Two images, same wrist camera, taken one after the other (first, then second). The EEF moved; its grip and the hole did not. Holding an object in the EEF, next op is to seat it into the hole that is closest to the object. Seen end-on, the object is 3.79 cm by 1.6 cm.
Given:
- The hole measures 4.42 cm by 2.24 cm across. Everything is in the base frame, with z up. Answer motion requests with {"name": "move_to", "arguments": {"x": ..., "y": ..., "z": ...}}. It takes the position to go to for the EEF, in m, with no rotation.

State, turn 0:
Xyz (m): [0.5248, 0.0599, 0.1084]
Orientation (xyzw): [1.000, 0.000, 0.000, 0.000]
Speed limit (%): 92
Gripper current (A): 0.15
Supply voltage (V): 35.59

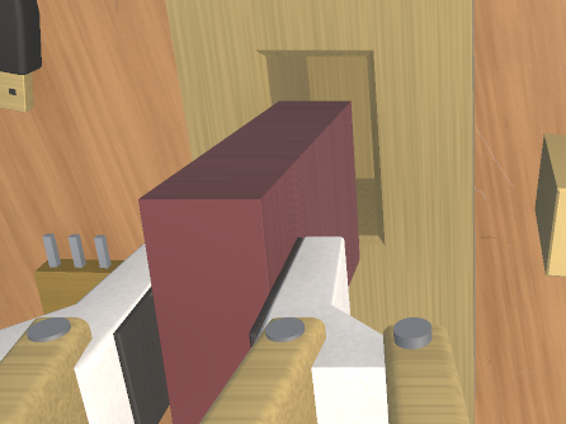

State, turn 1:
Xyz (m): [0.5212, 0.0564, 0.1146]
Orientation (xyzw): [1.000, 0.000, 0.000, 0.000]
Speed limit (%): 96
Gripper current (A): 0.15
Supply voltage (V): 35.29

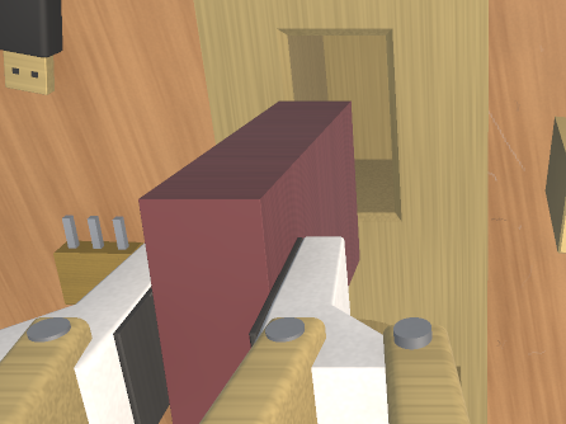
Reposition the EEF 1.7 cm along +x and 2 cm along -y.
{"name": "move_to", "arguments": {"x": 0.5382, "y": 0.0364, "z": 0.1146}}
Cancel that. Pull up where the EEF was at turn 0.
[0.5248, 0.0599, 0.1084]
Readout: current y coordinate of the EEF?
0.0564
